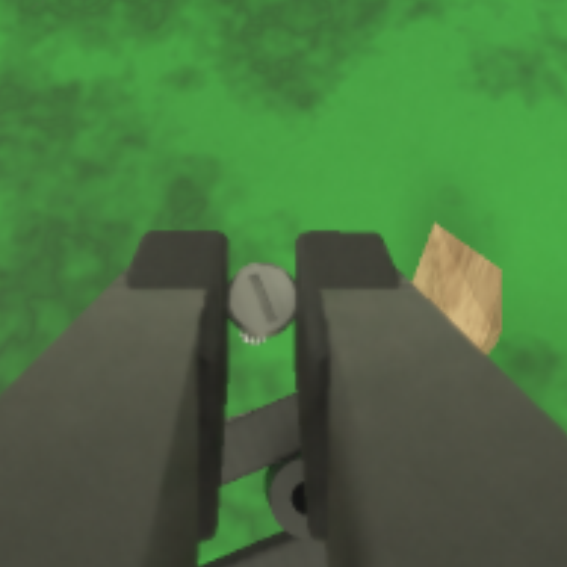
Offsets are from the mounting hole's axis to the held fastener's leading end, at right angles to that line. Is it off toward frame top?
Yes

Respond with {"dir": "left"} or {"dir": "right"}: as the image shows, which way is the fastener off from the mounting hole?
{"dir": "left"}

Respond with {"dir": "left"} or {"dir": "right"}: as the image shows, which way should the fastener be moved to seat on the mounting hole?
{"dir": "right"}
